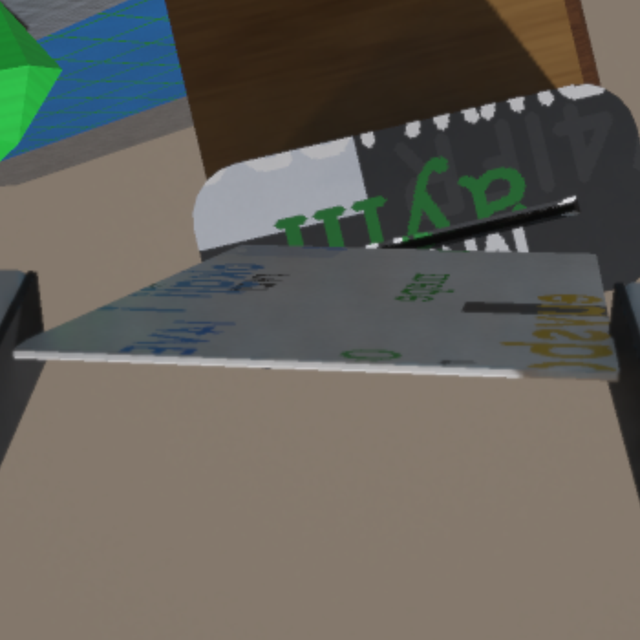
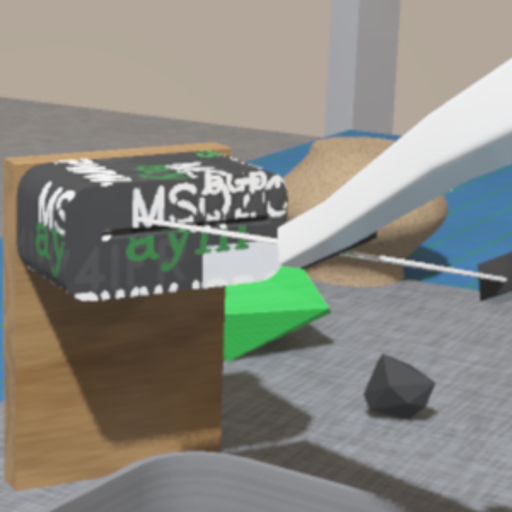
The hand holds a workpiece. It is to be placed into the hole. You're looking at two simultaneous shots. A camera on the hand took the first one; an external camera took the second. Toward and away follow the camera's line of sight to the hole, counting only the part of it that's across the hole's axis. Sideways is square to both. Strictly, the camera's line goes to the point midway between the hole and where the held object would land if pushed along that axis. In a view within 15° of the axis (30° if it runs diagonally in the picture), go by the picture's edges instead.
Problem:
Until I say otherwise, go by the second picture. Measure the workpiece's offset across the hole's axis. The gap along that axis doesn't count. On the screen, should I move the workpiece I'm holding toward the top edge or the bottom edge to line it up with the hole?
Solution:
bottom

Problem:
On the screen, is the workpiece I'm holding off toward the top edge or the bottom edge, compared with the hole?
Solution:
top

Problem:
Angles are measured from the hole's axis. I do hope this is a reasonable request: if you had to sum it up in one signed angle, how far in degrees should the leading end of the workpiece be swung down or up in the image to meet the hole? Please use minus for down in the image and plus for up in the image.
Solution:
+10°

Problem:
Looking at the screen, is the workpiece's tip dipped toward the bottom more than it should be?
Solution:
Yes

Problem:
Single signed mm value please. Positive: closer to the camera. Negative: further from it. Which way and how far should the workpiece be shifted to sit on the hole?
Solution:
-1

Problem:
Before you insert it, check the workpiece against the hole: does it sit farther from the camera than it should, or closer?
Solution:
Closer

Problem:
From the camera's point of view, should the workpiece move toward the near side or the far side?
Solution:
Toward the far side.

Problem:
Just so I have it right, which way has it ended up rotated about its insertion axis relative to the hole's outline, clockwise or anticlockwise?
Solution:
Clockwise

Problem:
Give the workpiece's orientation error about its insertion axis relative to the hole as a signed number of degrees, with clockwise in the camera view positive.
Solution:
14°

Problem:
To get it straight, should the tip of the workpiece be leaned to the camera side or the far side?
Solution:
Lean it 6° to the far side.

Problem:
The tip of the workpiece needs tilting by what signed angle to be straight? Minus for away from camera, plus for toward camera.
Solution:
-6°

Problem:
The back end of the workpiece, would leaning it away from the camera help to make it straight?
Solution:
No
